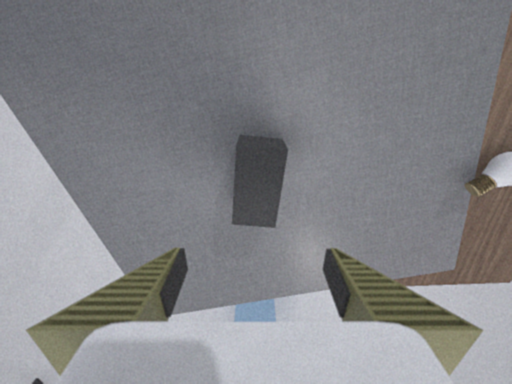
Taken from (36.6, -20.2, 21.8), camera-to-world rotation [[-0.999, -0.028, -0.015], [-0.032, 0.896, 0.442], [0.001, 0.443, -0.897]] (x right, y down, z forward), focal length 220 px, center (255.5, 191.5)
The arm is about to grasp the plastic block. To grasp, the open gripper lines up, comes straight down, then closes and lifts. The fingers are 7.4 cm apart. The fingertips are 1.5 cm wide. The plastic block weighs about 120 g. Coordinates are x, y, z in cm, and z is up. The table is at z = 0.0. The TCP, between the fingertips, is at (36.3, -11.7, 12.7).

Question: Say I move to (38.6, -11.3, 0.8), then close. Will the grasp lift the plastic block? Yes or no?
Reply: No
